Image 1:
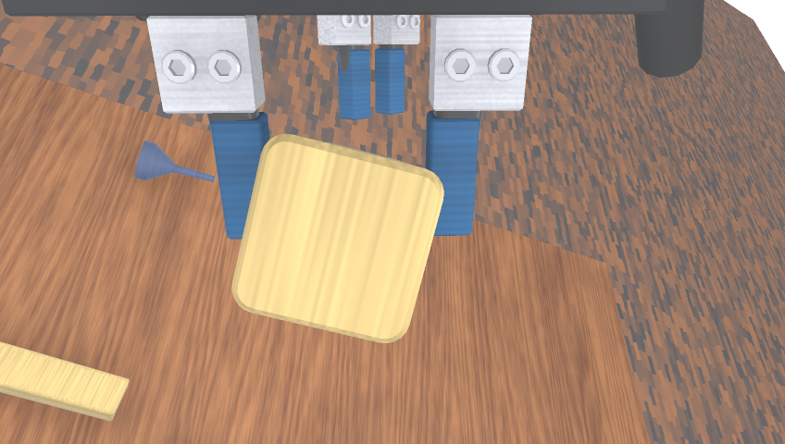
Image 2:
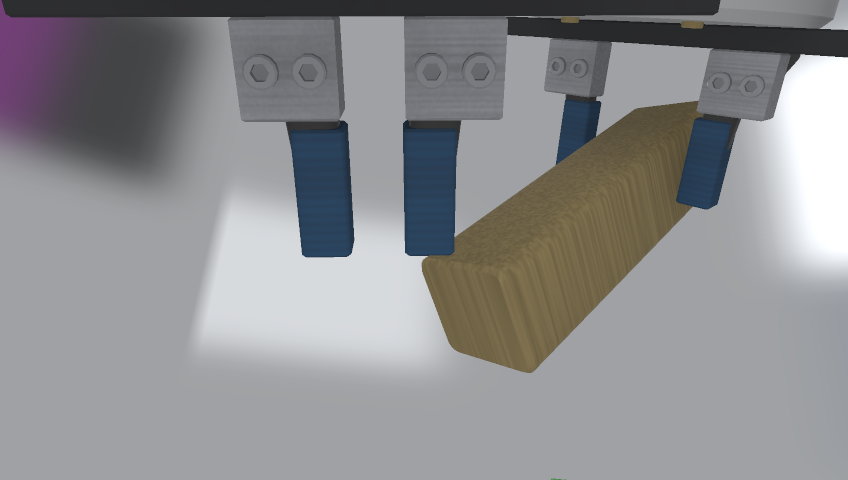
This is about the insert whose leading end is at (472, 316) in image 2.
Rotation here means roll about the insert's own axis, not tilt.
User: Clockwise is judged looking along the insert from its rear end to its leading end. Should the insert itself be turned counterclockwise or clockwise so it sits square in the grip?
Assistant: counterclockwise
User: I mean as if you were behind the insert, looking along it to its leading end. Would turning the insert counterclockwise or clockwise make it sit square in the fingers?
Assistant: counterclockwise
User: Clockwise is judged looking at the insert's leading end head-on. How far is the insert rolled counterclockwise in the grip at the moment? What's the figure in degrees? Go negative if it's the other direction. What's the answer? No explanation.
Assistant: 15
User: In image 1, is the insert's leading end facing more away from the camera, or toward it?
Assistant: away
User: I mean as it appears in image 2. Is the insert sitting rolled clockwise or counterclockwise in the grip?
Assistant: counterclockwise
